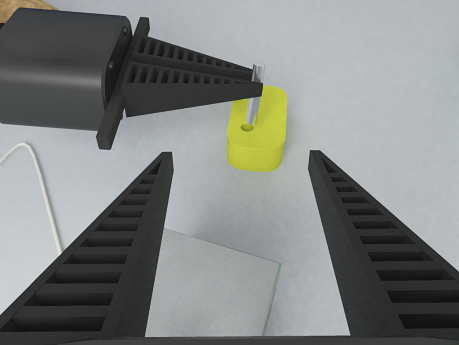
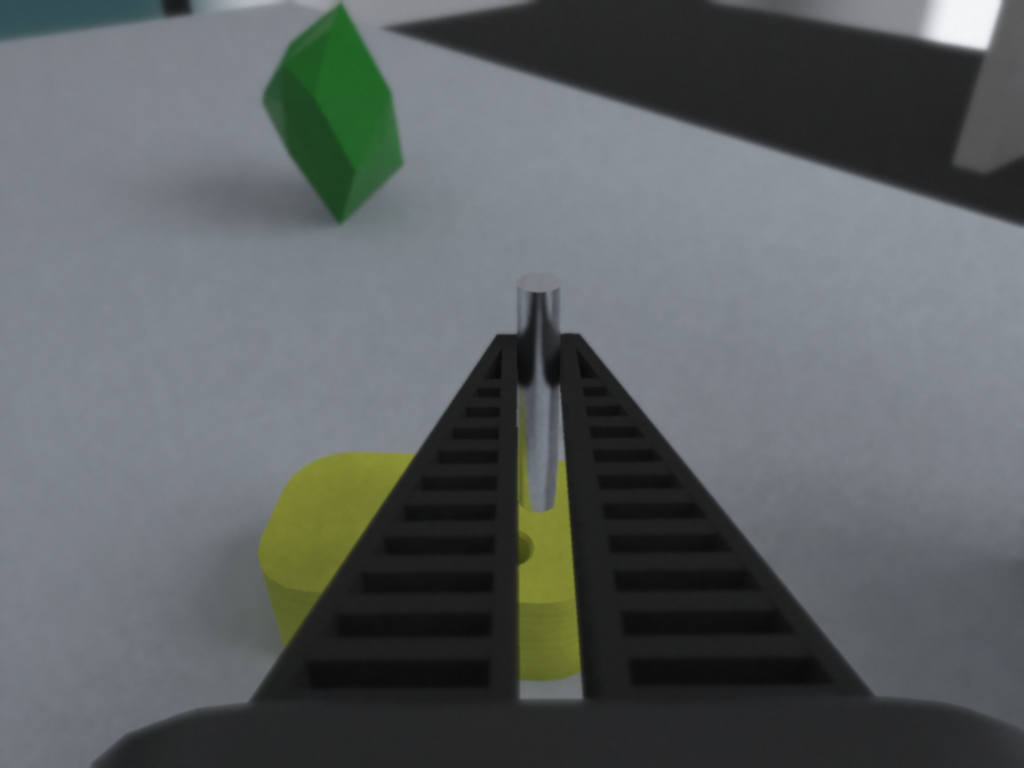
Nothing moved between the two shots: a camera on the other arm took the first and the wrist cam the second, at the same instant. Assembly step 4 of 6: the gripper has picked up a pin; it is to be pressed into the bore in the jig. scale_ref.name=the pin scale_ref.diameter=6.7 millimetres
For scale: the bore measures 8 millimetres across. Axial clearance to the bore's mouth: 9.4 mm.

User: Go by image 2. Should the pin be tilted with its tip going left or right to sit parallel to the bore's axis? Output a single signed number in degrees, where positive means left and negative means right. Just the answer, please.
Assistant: 0
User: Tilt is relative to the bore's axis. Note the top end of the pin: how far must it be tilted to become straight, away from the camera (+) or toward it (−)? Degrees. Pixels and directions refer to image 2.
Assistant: -3°
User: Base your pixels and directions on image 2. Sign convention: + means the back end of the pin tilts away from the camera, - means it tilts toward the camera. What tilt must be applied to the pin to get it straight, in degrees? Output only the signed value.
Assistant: -3
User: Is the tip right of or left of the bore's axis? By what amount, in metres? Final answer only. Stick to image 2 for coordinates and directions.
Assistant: 0.005 m right
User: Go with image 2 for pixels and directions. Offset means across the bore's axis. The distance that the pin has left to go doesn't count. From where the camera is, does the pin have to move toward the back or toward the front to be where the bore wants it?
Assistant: front
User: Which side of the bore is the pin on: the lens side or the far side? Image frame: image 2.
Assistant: the far side
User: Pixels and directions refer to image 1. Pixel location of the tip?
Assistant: (251, 121)
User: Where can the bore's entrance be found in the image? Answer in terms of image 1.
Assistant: (247, 126)
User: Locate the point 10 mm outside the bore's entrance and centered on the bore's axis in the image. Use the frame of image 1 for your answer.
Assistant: (247, 114)
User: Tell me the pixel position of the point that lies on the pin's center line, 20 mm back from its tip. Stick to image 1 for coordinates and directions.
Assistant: (255, 94)
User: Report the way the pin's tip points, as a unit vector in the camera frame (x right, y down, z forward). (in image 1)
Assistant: [-0.07, 0.66, 0.75]
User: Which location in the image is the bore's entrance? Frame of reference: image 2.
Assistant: (508, 547)
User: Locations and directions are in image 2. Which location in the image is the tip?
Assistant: (537, 499)
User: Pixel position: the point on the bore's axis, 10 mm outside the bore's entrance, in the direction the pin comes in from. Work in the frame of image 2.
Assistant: (506, 506)
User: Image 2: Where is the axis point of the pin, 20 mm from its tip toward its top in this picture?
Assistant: (538, 403)
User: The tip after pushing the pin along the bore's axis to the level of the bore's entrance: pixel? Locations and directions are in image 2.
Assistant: (538, 538)
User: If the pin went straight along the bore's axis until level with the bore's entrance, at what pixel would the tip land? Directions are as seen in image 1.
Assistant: (250, 132)
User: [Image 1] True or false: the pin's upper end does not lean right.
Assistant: false
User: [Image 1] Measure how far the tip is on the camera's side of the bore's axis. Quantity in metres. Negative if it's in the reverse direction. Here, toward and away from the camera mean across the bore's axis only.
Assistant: 0.005
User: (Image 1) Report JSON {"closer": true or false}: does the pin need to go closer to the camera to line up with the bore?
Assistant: {"closer": false}
